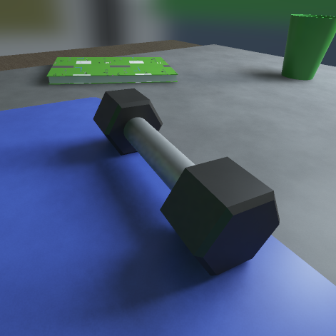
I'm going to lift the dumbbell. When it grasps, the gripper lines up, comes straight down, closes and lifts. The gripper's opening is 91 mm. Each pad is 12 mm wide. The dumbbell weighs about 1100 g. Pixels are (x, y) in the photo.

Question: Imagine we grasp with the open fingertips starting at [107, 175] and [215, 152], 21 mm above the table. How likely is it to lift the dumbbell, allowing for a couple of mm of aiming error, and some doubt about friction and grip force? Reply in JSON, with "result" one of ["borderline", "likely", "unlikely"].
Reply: {"result": "borderline"}
